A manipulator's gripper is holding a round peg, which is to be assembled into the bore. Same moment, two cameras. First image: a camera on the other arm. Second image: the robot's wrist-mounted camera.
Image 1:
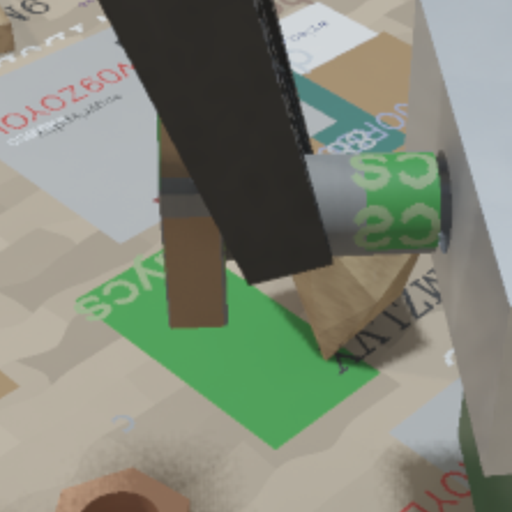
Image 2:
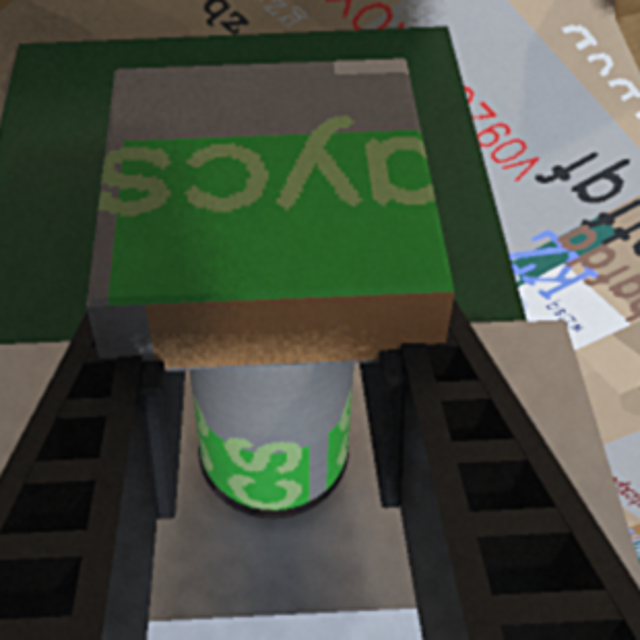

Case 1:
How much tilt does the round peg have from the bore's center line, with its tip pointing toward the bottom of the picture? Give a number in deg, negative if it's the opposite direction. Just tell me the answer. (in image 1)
+0.2
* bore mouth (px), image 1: [442, 201]
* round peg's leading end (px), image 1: [432, 202]
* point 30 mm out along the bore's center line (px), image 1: [289, 207]
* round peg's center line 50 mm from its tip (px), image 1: [174, 210]
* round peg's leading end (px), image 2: [274, 438]
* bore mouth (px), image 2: [273, 445]
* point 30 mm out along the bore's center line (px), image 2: [267, 313]
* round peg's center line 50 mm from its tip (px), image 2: [265, 180]
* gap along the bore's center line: 0.2 cm
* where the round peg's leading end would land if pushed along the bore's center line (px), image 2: [274, 445]
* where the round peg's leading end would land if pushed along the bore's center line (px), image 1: [442, 201]

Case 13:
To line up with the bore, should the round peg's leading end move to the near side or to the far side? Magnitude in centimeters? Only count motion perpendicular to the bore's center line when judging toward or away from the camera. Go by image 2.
0.0 cm

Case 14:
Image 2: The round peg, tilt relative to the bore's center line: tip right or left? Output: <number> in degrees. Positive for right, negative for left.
-0.4
